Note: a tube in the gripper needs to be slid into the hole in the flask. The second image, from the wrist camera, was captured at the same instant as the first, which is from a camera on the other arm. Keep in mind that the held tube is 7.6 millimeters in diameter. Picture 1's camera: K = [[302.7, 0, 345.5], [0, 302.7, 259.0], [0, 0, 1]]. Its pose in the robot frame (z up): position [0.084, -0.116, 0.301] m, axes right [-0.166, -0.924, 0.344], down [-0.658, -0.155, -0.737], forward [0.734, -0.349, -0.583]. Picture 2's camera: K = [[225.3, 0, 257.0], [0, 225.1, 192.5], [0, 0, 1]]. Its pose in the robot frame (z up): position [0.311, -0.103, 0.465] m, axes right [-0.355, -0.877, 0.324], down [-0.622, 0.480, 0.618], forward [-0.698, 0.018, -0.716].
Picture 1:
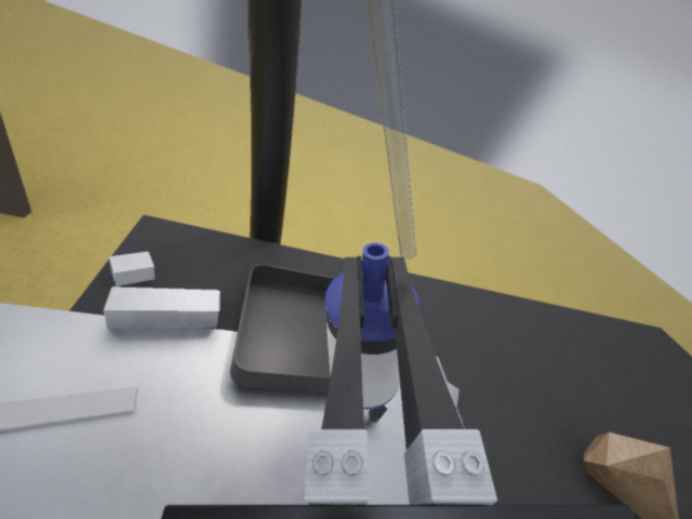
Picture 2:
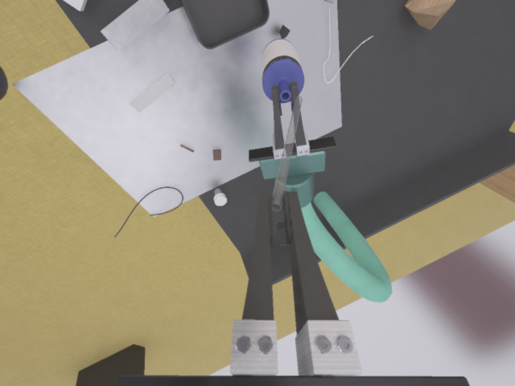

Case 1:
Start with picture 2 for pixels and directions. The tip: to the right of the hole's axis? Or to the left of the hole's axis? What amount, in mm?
right, 13.9 mm
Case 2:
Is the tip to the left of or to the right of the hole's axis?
right
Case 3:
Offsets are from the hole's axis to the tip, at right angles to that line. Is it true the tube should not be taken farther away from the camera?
Yes
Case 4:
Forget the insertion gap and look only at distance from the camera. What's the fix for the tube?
Move it toward the camera.
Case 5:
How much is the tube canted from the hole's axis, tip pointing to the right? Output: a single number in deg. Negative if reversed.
+12
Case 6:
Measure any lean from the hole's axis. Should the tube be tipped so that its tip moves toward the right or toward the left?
Its tip should move toward the left.
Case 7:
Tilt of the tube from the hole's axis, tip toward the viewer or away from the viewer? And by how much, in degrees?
away, 4°
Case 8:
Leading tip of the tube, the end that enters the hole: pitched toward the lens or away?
Away
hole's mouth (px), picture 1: [375, 250]
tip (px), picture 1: [408, 254]
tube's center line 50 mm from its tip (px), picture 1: [396, 147]
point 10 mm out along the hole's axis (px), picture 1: [377, 233]
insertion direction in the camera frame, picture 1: [0.00, 0.74, 0.67]
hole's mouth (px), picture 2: [285, 96]
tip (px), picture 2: [299, 98]
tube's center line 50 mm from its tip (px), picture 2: [294, 121]
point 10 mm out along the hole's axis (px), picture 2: [286, 100]
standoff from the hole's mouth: 2.1 mm
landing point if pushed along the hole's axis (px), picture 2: [298, 98]
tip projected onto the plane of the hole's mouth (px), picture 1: [407, 257]
